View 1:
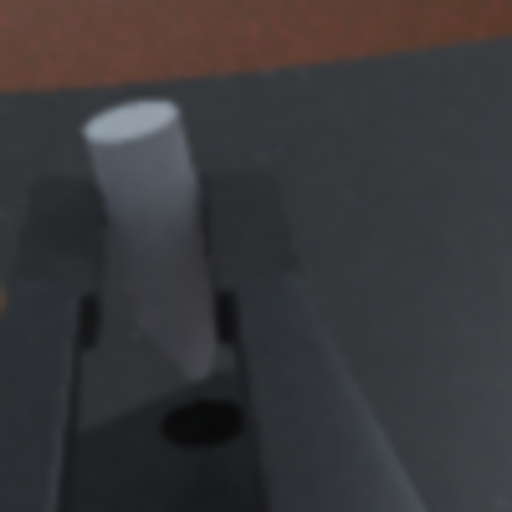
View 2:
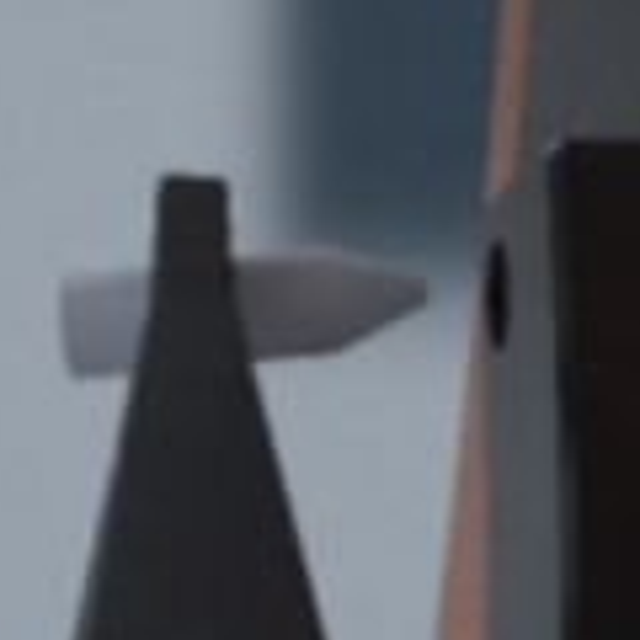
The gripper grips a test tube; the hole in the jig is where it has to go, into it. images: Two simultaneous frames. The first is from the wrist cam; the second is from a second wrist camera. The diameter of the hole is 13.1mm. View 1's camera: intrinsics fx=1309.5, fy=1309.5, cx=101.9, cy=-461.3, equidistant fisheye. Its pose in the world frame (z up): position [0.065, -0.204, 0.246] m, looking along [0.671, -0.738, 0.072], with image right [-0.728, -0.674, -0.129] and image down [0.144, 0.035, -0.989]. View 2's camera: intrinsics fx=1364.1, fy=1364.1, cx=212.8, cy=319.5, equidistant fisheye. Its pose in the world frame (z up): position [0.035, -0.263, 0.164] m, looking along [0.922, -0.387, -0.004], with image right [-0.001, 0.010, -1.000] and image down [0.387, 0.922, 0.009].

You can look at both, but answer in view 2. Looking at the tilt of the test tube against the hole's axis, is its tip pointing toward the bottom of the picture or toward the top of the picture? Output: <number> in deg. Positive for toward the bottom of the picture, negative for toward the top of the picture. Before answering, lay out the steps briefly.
Tip at (426, 290)
30 mm back along its center line: (170, 317)
If it were straight, that would be at (168, 293)
The difference has a component of 24.5 px toward the bottom of the picture
At about 8.64 px/mm, that's 24.5 / 8.64 = 2.8 mm
Its tail end leans asin(2.8 / 30) = 5° that way, so its tip points toward the top of the picture
Final answer: -5

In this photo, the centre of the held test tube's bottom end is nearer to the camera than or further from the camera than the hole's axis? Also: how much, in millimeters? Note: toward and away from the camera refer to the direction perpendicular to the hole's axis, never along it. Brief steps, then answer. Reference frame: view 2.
View 2: tip at (426, 290), hole at (497, 296)
View 1: tip at (198, 373), hole at (205, 422)
Let g be the gap along the axis, d the offset away from view 2's camera, and s the offset downward in view 2
s ≈ -0.6 mm
In view 2 it looks 8.2 mm out along the axis: 0.98 g + 0.21 d = 8.2
In view 1 it looks 0.0 mm across the axis (right is positive): -0.4 d - 0.92 s = 0.0
Solving: g = 8.1 mm, d = 1.4 mm
Final answer: further, 1.4 mm
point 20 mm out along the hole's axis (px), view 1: (190, 311)
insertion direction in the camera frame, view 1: [0.13, 0.99, -0.07]
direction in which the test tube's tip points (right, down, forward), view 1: [0.23, 0.97, -0.08]
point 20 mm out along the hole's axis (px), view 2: (326, 297)
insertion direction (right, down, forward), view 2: [1.00, -0.01, 0.00]
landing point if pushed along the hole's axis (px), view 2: (494, 290)
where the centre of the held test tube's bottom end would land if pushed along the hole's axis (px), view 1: (204, 417)

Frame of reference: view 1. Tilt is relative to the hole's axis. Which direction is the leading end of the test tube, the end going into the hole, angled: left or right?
right

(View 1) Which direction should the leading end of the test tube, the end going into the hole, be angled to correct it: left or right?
left
